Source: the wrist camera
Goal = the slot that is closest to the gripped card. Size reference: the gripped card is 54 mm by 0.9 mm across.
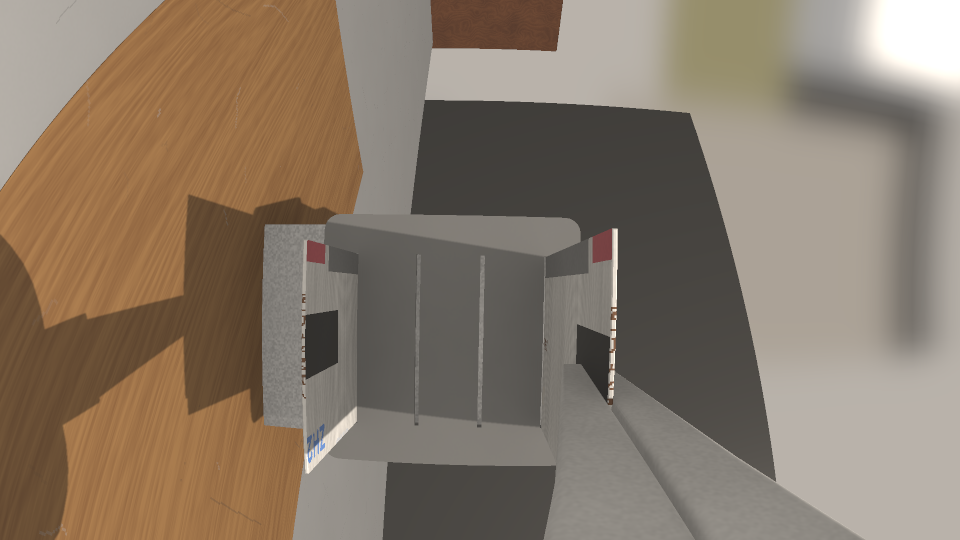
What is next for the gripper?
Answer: It's lined up and straight, so push it straight in.
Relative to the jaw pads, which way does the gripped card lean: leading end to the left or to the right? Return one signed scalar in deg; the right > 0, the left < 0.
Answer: 0.0
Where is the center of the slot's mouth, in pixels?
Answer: (544, 343)
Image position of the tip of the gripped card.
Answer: (545, 343)
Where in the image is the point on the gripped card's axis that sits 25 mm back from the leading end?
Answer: (556, 353)
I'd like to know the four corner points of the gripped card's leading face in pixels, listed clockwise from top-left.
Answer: (545, 261), (548, 261), (543, 423), (540, 423)
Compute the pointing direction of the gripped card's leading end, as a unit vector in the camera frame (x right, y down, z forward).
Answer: [0.00, 0.03, 1.00]
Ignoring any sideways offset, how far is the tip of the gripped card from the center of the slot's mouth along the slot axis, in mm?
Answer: Unclear when looking along the axis: about 0 to 6 mm. A side view would help.
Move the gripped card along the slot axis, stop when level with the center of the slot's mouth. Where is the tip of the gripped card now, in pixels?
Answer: (545, 343)
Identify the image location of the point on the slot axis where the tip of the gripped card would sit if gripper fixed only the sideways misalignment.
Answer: (544, 343)
